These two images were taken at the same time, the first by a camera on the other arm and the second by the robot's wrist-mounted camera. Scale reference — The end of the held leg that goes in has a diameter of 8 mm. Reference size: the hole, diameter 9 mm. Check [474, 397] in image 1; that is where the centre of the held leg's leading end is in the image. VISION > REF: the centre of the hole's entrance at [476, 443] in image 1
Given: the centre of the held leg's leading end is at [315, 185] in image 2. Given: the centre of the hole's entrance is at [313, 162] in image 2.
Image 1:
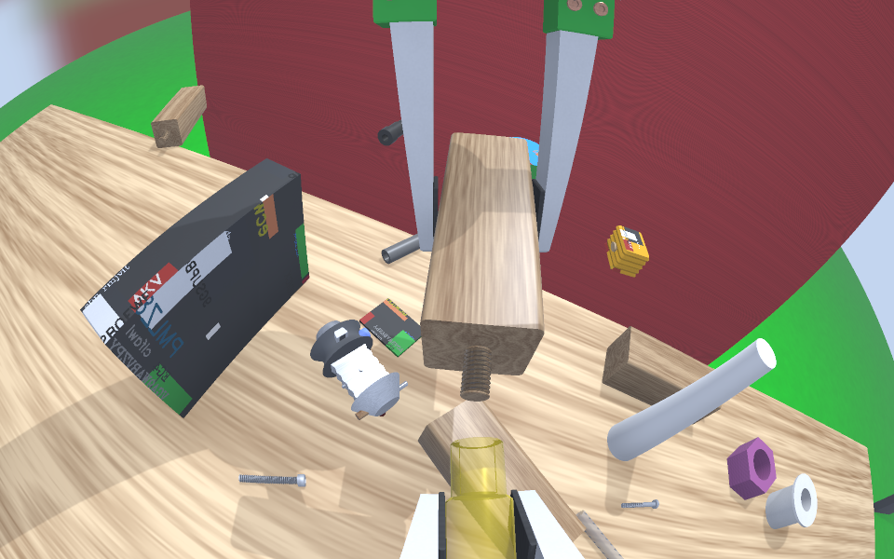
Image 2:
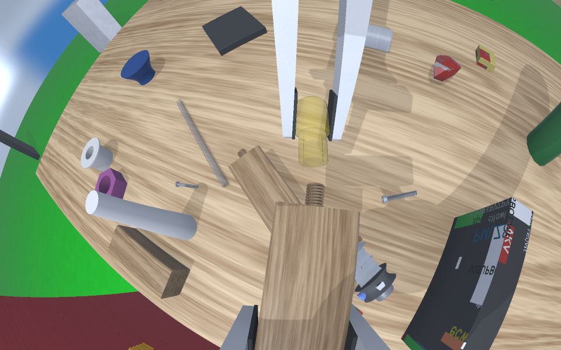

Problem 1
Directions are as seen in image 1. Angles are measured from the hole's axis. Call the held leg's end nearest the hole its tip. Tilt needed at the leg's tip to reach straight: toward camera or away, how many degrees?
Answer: Toward, 3°
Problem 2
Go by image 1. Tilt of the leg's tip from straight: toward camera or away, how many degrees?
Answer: Away, 3°
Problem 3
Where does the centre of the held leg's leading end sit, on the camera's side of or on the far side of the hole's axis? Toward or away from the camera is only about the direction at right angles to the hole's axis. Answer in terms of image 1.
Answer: camera's side
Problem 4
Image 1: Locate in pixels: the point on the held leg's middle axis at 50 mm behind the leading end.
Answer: [483, 249]
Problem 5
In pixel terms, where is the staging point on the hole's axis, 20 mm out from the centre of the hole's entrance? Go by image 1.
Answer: [473, 373]
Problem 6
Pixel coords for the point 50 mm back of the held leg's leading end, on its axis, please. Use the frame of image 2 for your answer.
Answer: [302, 305]
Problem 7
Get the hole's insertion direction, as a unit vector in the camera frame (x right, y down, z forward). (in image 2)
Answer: [0.03, -0.96, 0.29]
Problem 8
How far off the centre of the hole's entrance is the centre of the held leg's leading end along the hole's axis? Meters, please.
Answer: 0.012 m
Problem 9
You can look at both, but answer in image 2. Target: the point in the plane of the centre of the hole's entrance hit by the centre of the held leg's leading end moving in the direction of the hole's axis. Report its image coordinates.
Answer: [315, 160]
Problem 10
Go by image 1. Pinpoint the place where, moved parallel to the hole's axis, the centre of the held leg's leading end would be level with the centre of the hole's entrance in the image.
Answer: [476, 440]
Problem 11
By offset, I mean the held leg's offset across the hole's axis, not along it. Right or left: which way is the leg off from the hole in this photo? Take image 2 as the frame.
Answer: It's off to the right.
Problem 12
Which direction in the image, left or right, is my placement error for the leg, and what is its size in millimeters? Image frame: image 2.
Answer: Right, 1 mm
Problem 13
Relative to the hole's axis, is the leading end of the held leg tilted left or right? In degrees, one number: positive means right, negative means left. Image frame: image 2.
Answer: 6
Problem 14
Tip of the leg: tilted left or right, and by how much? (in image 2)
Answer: Right by 6°
